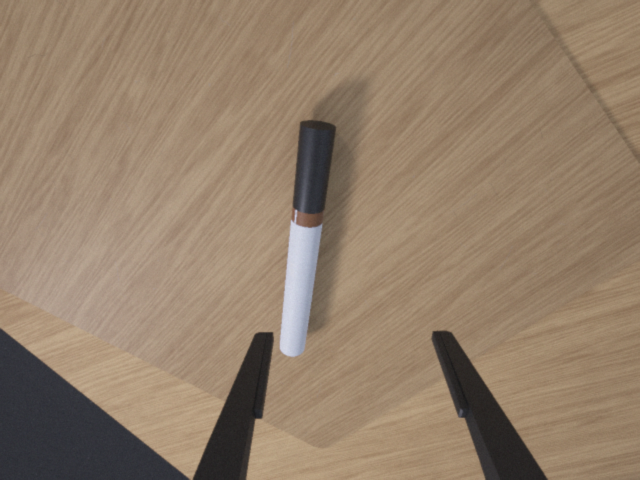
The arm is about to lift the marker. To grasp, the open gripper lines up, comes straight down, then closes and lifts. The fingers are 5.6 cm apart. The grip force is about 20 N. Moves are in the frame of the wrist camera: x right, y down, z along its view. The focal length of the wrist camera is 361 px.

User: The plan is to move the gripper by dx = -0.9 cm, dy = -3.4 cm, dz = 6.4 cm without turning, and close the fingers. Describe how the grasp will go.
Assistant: It's held firmly, and lifts cleanly.

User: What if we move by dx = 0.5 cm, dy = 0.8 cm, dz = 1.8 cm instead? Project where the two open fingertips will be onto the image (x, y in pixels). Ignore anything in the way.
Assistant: (292, 344) and (431, 343)

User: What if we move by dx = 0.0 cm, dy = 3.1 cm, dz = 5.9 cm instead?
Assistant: (288, 366) and (396, 365)

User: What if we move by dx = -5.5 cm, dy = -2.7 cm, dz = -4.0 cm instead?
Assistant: (30, 269) and (258, 267)

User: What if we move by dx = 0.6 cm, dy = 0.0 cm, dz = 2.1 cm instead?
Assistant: (294, 321) and (429, 320)
